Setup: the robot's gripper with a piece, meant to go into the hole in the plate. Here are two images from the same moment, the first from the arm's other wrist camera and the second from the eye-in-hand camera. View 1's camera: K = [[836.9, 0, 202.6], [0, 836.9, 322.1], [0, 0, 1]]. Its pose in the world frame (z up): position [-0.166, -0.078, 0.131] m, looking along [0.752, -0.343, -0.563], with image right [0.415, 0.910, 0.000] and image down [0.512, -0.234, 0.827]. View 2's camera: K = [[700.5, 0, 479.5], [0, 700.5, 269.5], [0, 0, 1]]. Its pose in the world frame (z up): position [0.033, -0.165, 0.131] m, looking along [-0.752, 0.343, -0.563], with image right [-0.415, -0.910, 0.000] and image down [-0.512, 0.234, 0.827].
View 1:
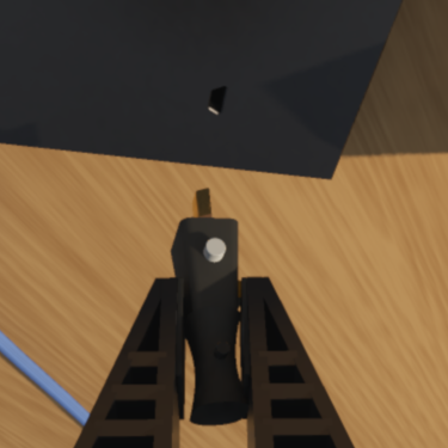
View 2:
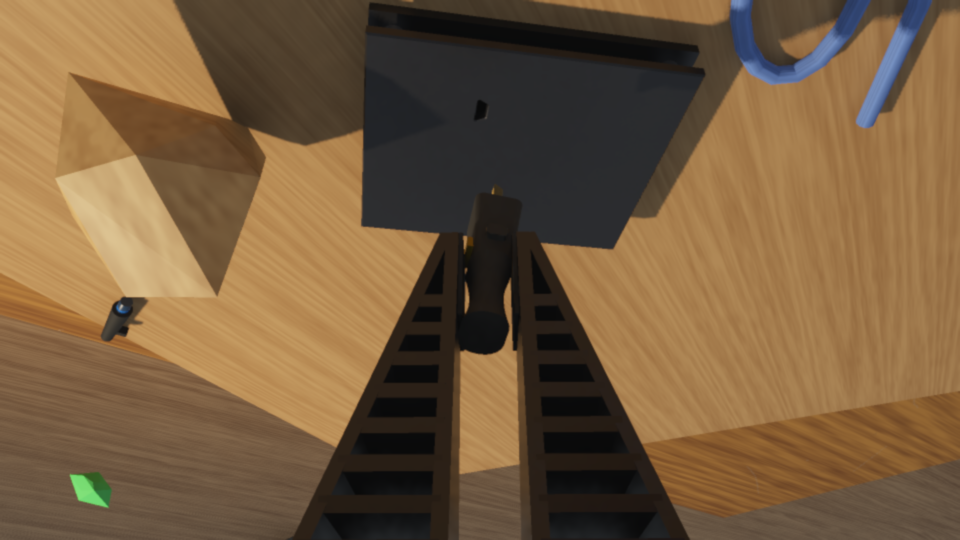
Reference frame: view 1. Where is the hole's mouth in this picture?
[216, 100]
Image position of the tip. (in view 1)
[199, 196]
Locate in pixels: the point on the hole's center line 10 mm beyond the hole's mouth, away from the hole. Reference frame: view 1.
[217, 138]
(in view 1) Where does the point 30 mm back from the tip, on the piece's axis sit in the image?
[215, 364]
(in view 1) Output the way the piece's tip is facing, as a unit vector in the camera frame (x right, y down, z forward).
[-0.08, -0.91, 0.40]
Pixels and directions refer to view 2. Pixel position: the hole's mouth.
[481, 111]
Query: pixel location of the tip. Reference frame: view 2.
[496, 195]
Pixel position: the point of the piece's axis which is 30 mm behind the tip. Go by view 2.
[486, 300]
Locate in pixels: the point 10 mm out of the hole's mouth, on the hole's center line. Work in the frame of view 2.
[481, 143]
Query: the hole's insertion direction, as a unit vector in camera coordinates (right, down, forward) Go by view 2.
[0.00, -0.83, 0.56]
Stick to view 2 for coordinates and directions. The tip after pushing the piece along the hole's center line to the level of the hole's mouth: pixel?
[495, 113]
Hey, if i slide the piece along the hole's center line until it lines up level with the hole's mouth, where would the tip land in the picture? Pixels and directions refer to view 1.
[200, 97]
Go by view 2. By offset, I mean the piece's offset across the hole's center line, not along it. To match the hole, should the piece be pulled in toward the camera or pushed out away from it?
Pulled in
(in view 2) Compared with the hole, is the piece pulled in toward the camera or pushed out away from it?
Pushed out
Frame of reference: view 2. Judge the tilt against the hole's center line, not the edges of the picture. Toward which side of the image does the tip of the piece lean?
Right
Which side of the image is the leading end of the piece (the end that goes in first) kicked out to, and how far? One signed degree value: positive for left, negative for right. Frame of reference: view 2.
-4°
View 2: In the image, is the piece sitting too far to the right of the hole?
Yes
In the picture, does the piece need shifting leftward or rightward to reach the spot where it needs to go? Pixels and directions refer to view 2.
It needs shifting leftward.
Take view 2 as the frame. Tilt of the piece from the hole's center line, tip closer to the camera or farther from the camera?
farther
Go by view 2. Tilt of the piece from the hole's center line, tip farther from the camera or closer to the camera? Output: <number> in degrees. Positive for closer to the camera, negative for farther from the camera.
-11
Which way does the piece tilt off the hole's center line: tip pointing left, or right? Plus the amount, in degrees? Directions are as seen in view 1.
left, 4°
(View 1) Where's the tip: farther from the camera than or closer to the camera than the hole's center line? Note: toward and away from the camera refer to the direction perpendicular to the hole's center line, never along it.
closer
